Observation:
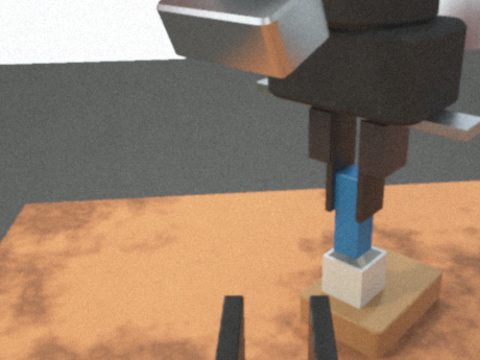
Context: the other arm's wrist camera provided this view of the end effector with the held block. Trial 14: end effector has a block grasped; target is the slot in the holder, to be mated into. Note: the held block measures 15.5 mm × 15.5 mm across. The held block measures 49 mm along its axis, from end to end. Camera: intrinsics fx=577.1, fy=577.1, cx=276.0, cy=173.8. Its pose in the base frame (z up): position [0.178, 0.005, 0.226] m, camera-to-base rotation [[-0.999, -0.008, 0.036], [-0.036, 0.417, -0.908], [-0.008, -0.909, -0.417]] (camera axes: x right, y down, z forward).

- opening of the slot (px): (355, 253)
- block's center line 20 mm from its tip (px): (354, 219)
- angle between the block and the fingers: 0.0 deg
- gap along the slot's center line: 4.4 mm
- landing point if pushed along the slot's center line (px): (352, 256)
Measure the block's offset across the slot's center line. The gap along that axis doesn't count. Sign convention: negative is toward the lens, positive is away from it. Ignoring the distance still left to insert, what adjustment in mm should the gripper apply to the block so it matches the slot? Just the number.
3.1
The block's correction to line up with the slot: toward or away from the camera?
Away
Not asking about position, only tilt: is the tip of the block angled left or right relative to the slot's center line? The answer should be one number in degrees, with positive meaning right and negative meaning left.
+0.2
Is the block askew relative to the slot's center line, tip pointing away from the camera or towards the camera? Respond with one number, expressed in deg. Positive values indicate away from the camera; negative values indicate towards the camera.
+0.3
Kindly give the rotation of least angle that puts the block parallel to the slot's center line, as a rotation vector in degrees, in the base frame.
[0, 0, 0]
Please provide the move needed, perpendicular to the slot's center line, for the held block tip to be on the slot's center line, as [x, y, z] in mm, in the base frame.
[-2.1, -2.9, 0.0]
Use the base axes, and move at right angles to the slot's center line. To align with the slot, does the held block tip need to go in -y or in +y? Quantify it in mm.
2.9 mm -y
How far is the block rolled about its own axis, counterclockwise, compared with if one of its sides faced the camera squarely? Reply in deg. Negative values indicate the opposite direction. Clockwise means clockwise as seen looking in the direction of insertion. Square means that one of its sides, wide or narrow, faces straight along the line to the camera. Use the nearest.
-31.9
